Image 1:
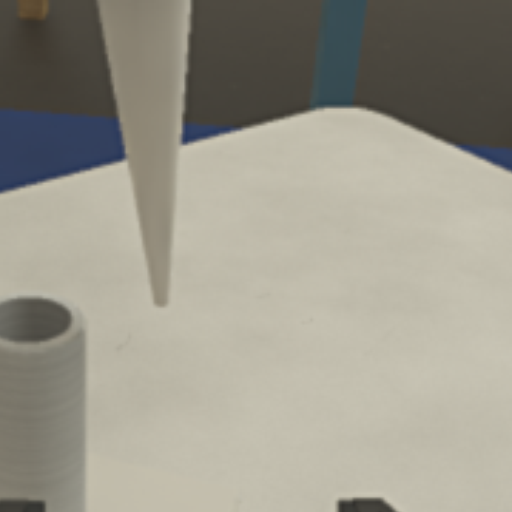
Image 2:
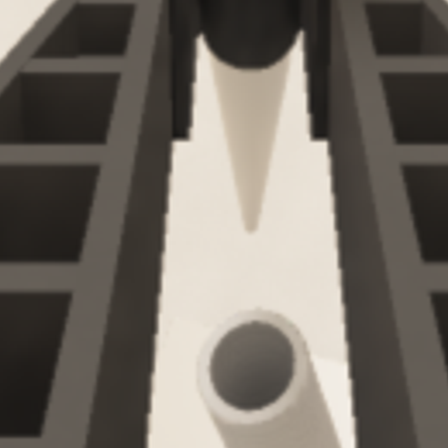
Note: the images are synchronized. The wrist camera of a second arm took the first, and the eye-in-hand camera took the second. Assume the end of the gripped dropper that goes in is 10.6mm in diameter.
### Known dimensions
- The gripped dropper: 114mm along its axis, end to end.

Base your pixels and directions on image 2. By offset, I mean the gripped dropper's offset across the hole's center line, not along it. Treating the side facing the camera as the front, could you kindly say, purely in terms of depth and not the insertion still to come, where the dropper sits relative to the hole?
Behind it

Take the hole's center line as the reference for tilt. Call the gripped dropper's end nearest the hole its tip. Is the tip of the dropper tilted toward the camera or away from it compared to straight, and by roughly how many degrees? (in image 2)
Away from the camera, 8.3°

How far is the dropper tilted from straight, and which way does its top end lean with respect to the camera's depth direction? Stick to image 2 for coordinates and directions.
8.3 degrees, top end toward the camera

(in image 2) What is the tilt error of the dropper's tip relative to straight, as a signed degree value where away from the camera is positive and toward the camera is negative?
+8.3°

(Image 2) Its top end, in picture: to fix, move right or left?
left

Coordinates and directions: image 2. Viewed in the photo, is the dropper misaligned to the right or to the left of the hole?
Right

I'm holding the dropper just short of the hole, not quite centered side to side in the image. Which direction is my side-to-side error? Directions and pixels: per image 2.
Rightward.
